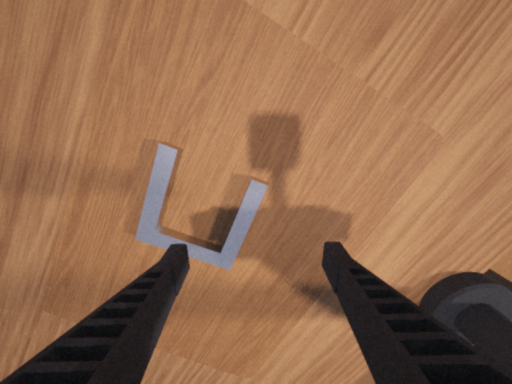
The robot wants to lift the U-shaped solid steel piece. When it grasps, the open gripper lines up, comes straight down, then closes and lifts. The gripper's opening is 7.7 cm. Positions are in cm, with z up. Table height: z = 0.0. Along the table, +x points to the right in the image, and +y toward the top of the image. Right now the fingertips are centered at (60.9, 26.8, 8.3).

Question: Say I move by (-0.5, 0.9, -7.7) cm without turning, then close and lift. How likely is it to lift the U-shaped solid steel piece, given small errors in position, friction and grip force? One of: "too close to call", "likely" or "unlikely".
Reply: too close to call
